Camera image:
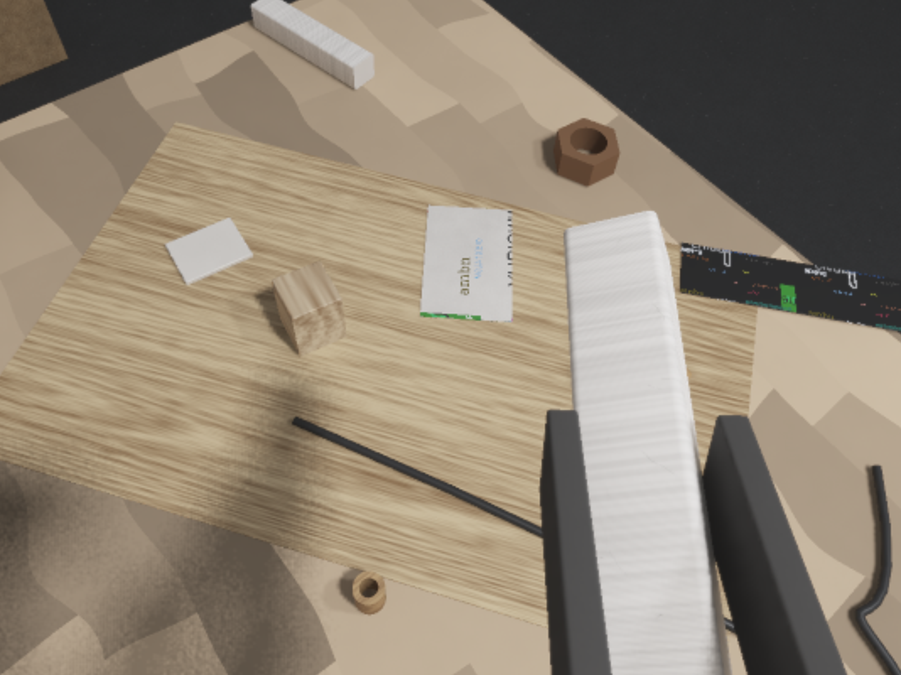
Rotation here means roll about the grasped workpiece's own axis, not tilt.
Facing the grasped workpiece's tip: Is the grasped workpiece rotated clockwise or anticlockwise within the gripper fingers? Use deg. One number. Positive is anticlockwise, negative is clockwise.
-21
